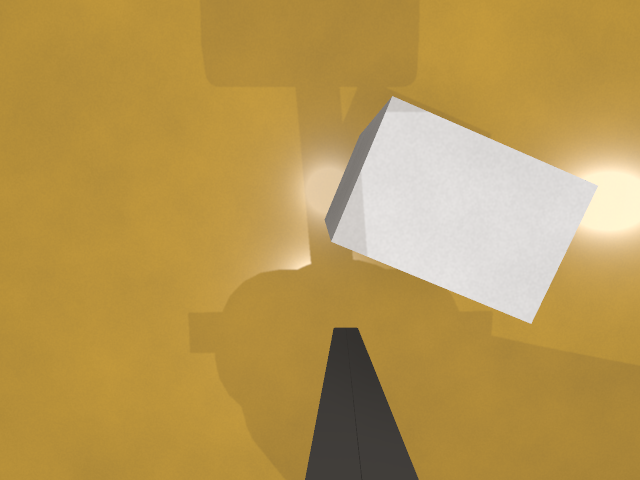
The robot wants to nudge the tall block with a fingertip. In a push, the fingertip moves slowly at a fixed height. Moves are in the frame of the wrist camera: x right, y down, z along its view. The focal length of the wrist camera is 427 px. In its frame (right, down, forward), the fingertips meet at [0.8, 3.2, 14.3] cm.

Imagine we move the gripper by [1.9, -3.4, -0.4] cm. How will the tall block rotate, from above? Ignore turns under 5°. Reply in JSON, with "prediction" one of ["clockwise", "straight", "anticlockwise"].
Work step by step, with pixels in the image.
The push goes from [345, 335] to [403, 233].
In the image, it goes mostly up.
The center of mass is at [425, 207]. Projected to the push's height, it's at [419, 206].
The push's line passes through the center of mass.
Pushing up, through the center of mass, slides it with almost no turn.
Answer: {"prediction": "straight"}

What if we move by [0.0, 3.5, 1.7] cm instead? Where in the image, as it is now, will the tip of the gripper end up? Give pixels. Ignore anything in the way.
[342, 417]
